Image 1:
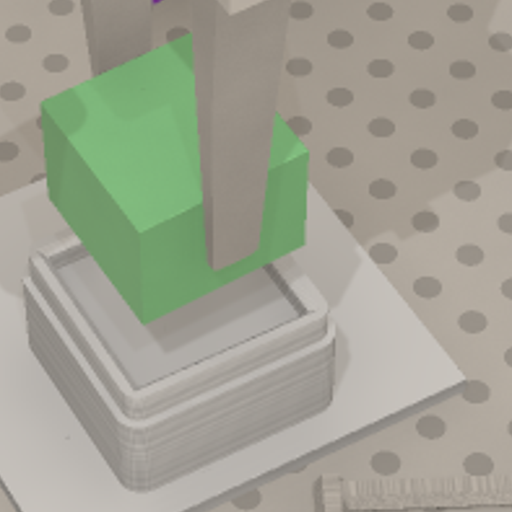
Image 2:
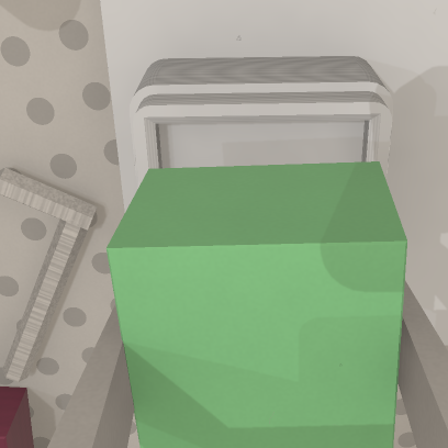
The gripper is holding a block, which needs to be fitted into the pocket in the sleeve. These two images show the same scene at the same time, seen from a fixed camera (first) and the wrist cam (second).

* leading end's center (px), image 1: (175, 222)
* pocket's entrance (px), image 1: (176, 279)
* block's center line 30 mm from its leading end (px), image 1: (173, 141)
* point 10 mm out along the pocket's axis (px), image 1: (176, 252)
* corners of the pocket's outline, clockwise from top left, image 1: (47, 252), (213, 181), (308, 306), (137, 382)
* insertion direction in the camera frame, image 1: [0.01, 0.63, 0.77]
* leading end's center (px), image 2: (267, 267)
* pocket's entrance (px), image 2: (262, 223)
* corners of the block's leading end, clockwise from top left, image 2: (149, 168), (379, 160), (370, 353), (173, 356)
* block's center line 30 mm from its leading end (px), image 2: (262, 348)
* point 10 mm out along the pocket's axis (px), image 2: (263, 242)
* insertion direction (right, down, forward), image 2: [-0.01, -0.51, 0.86]
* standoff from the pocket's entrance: 20.4 mm
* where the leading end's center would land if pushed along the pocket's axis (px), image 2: (264, 224)
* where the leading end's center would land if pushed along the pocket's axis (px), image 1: (177, 277)
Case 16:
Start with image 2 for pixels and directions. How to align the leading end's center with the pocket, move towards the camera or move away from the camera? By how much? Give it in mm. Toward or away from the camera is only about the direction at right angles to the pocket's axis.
towards, 0.4 mm
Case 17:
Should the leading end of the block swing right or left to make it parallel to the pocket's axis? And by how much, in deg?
left, 3 degrees
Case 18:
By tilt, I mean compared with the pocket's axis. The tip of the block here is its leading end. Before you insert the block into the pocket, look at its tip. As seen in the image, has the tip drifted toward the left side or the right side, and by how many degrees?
The right side, 3 degrees
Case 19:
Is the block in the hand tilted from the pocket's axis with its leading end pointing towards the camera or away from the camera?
away
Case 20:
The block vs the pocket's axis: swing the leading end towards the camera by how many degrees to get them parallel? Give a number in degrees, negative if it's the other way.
2
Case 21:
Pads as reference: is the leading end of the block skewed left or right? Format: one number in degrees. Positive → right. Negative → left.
3
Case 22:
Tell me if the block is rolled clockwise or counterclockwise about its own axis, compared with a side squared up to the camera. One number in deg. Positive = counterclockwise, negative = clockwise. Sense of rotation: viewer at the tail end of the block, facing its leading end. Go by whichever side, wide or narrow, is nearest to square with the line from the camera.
5
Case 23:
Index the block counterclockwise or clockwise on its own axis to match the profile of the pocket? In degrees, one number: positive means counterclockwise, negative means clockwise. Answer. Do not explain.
-2
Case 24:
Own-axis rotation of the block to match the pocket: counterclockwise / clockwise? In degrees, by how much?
clockwise, 2 degrees
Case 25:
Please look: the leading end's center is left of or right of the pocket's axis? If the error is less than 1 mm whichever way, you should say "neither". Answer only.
neither
